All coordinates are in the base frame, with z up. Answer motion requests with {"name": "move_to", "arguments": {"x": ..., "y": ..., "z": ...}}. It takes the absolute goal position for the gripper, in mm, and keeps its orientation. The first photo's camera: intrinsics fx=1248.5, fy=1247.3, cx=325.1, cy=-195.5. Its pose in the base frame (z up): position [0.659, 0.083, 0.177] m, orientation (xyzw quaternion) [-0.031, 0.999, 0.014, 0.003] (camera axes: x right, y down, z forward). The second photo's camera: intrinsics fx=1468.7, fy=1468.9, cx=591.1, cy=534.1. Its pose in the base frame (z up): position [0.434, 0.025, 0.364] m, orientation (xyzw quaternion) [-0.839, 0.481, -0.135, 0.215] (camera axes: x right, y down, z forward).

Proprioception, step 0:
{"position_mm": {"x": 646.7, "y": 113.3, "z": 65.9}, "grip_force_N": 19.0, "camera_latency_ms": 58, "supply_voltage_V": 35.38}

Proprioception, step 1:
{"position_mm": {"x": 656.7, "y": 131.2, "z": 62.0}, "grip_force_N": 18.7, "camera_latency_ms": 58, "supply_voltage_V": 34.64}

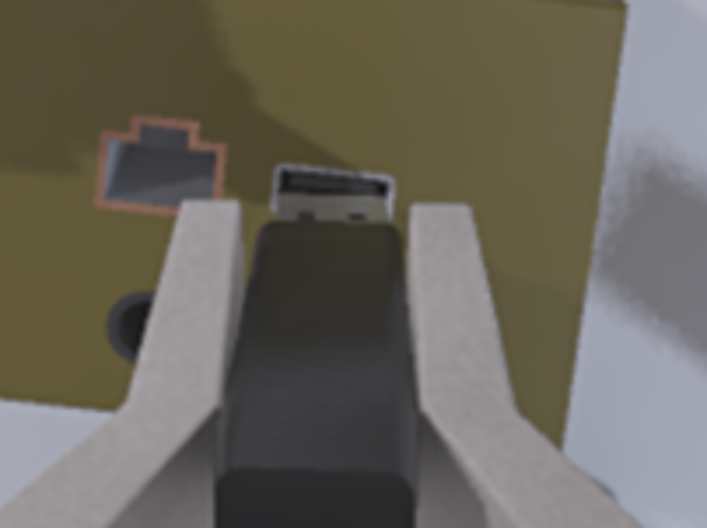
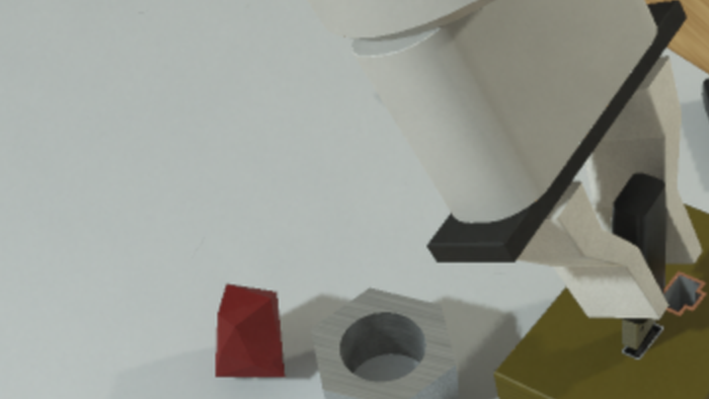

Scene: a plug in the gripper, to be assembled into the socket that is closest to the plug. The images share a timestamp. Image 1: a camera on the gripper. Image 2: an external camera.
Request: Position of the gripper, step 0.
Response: {"x": 646.7, "y": 113.3, "z": 65.9}
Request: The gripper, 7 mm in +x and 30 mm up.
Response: {"name": "move_to", "arguments": {"x": 663.7, "y": 131.2, "z": 92.0}}
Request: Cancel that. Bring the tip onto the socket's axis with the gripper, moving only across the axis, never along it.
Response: {"name": "move_to", "arguments": {"x": 656.8, "y": 130.3, "z": 62.1}}
